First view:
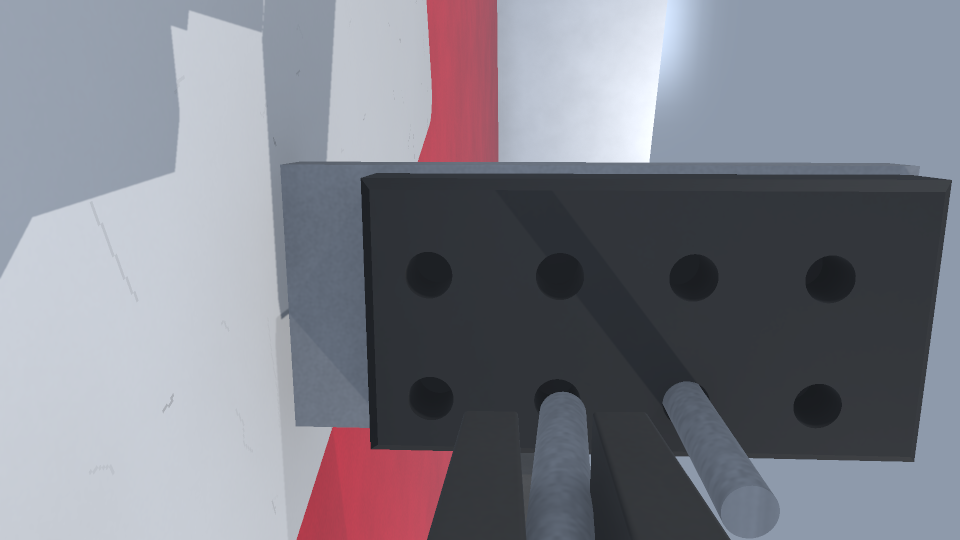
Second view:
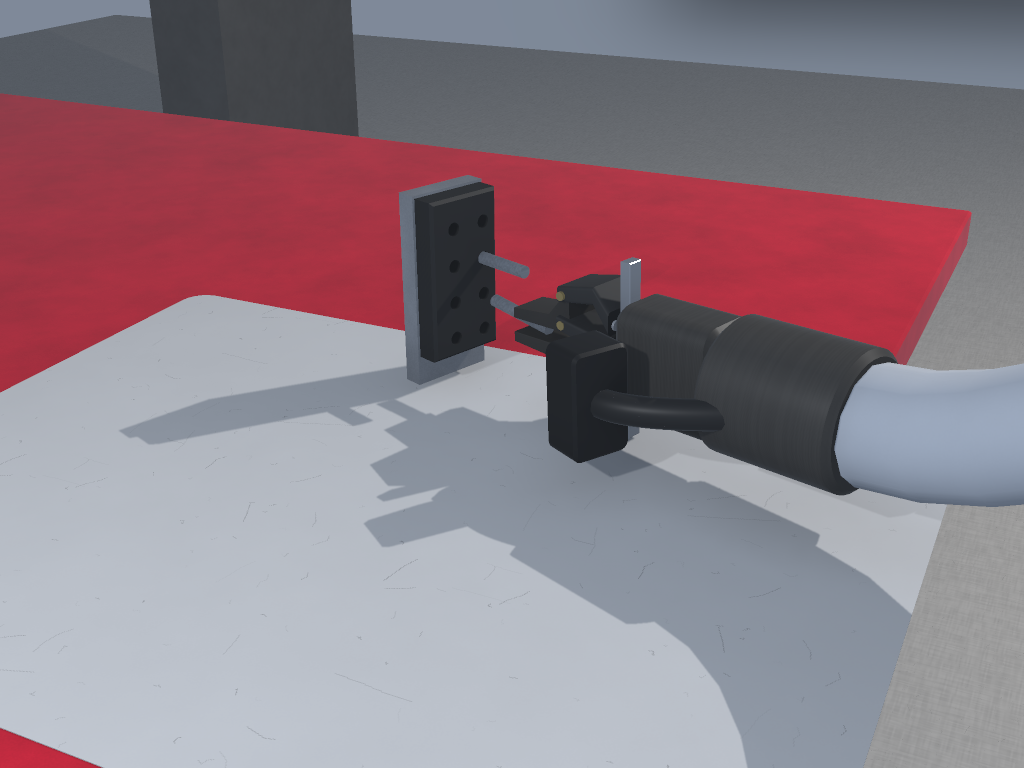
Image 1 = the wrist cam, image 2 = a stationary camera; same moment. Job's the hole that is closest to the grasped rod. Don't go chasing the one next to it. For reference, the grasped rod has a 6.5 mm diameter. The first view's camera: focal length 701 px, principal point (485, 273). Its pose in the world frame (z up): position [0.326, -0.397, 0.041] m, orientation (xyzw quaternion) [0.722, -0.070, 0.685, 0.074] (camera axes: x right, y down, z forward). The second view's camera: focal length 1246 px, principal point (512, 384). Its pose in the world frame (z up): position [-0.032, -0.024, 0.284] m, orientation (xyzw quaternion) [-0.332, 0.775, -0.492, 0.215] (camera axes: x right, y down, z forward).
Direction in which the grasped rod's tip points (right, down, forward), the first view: [0.12, -0.14, 0.98]
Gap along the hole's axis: 11.9 mm
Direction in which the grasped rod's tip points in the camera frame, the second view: [-0.64, -0.38, 0.67]
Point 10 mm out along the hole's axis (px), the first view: (560, 427)
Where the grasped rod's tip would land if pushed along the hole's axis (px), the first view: (558, 383)
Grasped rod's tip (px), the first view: (562, 414)

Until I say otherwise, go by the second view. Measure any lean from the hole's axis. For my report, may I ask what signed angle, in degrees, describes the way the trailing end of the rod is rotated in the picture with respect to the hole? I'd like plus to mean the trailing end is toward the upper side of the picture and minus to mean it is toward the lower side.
-5°

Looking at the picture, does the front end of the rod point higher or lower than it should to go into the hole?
higher
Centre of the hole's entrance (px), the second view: (484, 293)
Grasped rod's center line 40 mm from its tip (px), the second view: (545, 326)
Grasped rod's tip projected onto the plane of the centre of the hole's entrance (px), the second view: (480, 294)

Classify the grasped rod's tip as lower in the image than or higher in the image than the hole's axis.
Lower

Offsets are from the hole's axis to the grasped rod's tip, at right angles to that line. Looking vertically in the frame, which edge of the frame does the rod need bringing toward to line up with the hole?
The top edge
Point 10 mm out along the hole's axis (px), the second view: (496, 298)

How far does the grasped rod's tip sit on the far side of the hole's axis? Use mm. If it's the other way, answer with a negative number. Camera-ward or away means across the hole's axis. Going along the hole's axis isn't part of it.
-2.6

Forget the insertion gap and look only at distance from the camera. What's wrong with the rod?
Too close to the camera.

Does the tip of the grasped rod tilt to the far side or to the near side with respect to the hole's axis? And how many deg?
Far side, 1°
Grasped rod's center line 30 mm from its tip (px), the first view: (560, 518)
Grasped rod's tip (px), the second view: (495, 300)
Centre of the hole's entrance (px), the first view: (557, 401)
